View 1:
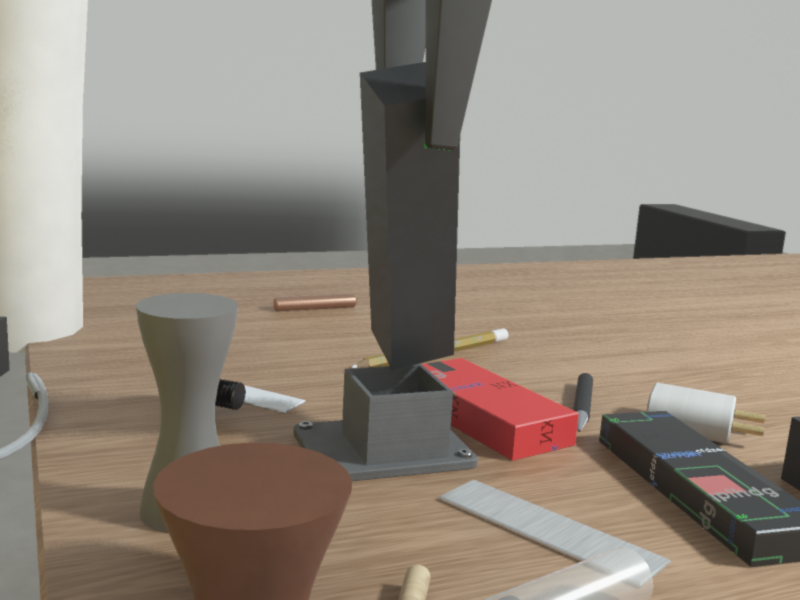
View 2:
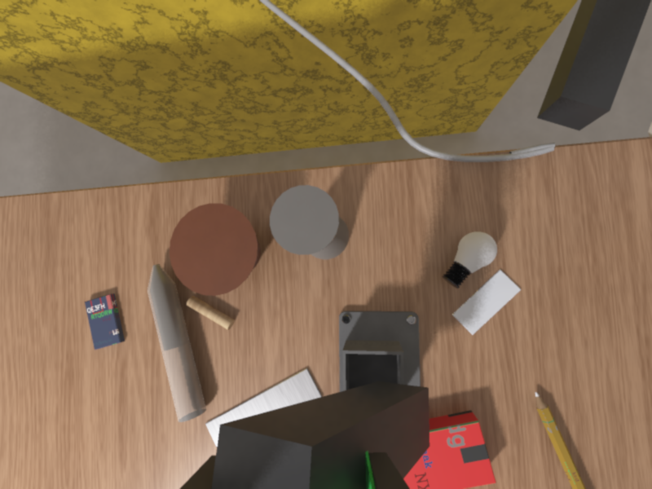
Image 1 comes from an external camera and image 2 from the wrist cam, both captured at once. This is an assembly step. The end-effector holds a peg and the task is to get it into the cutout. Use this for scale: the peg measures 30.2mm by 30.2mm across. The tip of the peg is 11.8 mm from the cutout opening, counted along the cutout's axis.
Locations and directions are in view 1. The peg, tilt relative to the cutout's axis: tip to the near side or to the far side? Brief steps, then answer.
If it were straight, the peg would be seen about 73° from end-on
It's seen about 49° from end-on
Its rear end leans 73 - 49 = 24° to the near side, so its tip points to the far side
=> Far side
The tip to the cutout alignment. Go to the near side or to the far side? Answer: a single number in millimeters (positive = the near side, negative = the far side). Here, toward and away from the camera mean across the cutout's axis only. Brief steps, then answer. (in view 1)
View 1: tip at (411, 342), cutout at (397, 379)
View 2: tip at (402, 412), cutout at (373, 382)
Let g be the gap along the axis, d the offset away from view 1's camera, and s the offset to the right in view 1
s ≈ 5.6 mm
In view 1 it looks 17.8 mm out along the axis: 0.94 g + 0.33 d = 17.8
In view 2 it looks 16.7 mm across the axis (right is positive): 0.93 d - 0.37 s = 16.7
Solving: g = 11.8 mm, d = 20.2 mm
=> 20.2
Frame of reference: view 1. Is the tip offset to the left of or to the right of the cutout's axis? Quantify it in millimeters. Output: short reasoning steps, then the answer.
Tip at (411, 342), cutout at (397, 379)
Gap along the axis ≈ 11.8 mm
Pushed straight in, it lands at (410, 366)
Its miss has a component of 12.2 px right
Scale that way ≈ 2.17 px/mm
Offset = 12.2 / 2.17 = 5.6 mm
=> 5.6 mm right
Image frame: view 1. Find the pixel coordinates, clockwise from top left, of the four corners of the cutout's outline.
(349, 369), (419, 365), (447, 390), (372, 395)
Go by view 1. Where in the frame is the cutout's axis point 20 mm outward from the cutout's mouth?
(399, 337)
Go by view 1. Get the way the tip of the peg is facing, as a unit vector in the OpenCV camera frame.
[0.01, 0.78, 0.62]
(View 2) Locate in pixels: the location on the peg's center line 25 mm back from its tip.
(389, 420)
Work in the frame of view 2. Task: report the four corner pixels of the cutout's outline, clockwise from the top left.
(345, 353), (400, 354), (401, 411), (346, 409)
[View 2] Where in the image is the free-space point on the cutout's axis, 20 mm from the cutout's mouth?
(373, 394)
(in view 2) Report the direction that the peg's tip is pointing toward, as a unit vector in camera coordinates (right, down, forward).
[0.47, 0.25, 0.85]
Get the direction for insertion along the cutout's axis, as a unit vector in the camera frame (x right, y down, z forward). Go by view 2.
[0.12, 0.07, 0.99]
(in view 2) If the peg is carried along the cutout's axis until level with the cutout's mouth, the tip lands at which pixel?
(400, 403)
